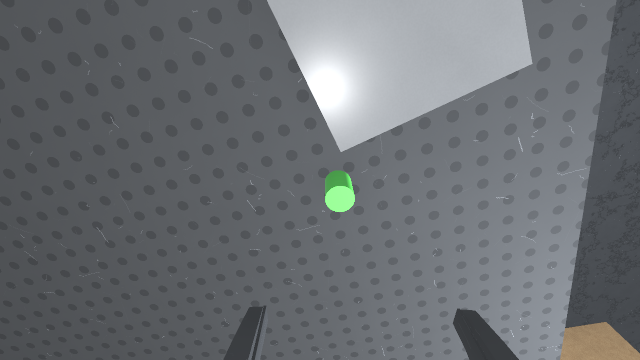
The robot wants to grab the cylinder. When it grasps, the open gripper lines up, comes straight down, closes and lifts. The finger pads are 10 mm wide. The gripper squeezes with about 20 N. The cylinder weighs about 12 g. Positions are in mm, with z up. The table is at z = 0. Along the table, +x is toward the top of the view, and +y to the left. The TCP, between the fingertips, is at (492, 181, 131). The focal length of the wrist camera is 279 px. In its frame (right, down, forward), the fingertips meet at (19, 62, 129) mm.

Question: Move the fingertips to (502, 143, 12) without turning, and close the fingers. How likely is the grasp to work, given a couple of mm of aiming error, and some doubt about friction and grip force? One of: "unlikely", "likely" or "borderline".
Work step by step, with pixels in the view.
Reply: Open fingertips: (337, 183) and (440, 185)
Their height above the table: 12 mm
Way in: a finger hits the cylinder at (336, 199).
Answer: unlikely

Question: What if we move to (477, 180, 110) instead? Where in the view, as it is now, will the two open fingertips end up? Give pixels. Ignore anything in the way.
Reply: (278, 301) and (435, 303)

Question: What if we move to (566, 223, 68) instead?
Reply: (202, 122) and (358, 124)

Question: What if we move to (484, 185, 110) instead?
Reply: (267, 291) and (427, 293)

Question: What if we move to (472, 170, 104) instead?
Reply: (297, 298) and (447, 300)

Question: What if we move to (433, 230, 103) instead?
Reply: (206, 341) and (341, 343)

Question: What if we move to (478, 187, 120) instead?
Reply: (261, 314) and (429, 317)
